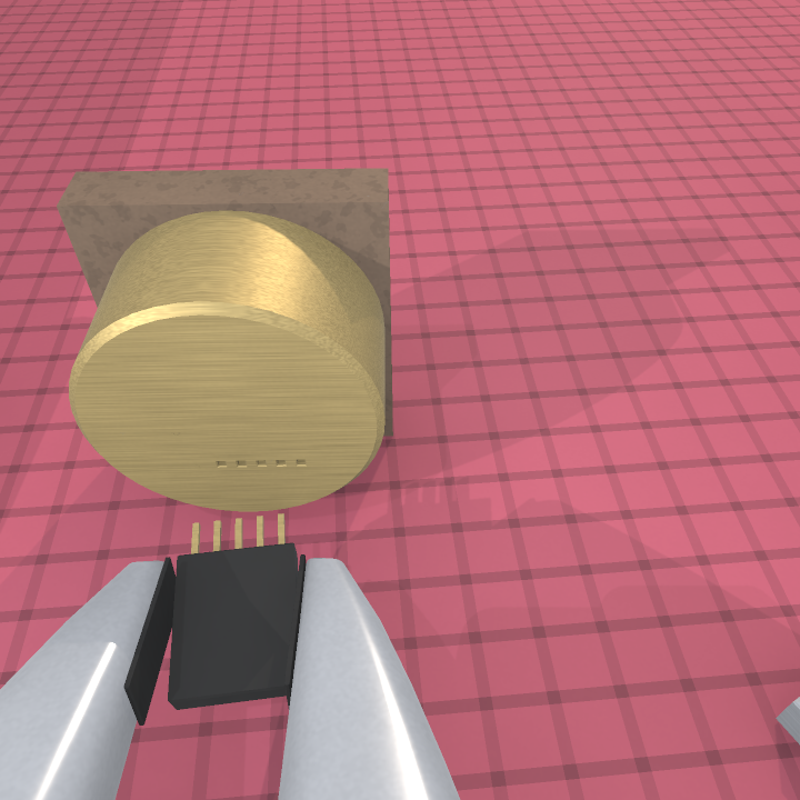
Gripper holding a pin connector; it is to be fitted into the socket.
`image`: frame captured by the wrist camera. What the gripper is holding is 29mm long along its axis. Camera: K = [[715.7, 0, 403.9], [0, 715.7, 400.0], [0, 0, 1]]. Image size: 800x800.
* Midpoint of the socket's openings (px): (261, 463)
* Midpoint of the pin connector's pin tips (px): (239, 519)
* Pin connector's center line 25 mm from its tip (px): (237, 671)
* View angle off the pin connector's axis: 62°
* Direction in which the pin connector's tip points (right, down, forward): [-0.13, -0.80, 0.59]
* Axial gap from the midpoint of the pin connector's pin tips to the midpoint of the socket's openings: 10.8 mm
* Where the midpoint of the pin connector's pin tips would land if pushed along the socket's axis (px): (247, 468)

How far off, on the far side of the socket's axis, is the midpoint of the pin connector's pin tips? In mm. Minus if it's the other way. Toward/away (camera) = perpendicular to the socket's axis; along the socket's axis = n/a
1.9

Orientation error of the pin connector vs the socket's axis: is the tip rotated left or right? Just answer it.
Left

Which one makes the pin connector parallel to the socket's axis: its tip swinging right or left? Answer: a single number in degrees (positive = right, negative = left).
7

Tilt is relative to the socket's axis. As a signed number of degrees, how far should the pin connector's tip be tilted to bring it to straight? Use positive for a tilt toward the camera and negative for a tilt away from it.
-5°
